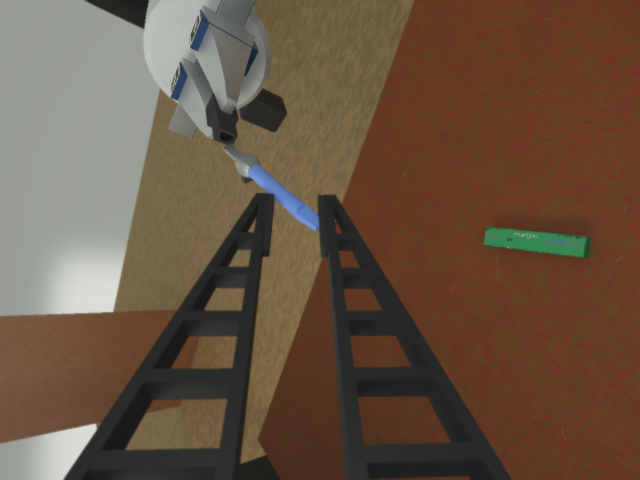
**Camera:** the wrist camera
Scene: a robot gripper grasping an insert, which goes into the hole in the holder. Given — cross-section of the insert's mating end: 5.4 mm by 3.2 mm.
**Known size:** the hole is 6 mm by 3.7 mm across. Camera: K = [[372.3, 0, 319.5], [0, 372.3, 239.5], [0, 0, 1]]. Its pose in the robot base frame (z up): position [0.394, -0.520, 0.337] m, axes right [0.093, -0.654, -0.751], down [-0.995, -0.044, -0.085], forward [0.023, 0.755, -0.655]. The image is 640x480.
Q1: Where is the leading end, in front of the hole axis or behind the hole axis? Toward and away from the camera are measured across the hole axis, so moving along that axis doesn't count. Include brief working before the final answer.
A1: Leading end at [227, 147], hole at [225, 137]
Gap along the axis ≈ 3.7 mm
Pushed straight in, it lands at [226, 143]
Its miss has a component of 5.9 px away from the viewer
Scale that way ≈ 1.88 px/mm
Offset = 5.9 / 1.88 = 3.1 mm
Answer: Behind

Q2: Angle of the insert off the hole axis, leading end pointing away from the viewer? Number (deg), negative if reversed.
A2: -4

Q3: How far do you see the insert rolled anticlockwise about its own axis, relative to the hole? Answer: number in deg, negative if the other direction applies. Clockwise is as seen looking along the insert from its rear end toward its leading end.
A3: +29

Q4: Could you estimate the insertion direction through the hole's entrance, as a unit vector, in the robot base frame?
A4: [0.70, 0.70, -0.17]

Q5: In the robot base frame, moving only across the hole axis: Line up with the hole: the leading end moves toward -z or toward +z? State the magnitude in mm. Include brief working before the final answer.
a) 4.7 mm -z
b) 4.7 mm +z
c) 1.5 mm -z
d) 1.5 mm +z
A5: Move to the right ≈ 0.1 mm, along [0.27, -0.48, -0.84]
Move away from the viewer ≈ -3.1 mm, along [-0.66, 0.54, -0.52]
z: 0.1 × -0.84 + -3.1 × -0.52 = 1.5 mm
Answer: d

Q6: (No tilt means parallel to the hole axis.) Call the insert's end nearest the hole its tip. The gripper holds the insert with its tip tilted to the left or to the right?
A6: The tip is tilted to the left.

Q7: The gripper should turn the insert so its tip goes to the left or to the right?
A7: So the tip goes to the right.

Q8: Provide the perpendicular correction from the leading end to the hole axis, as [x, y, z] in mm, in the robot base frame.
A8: [2.1, -1.7, 1.6]
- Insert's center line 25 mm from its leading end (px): [259, 175]
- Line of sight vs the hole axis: 31°
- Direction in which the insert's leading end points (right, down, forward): [-0.67, -0.59, 0.45]
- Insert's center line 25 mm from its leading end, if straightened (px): [233, 179]
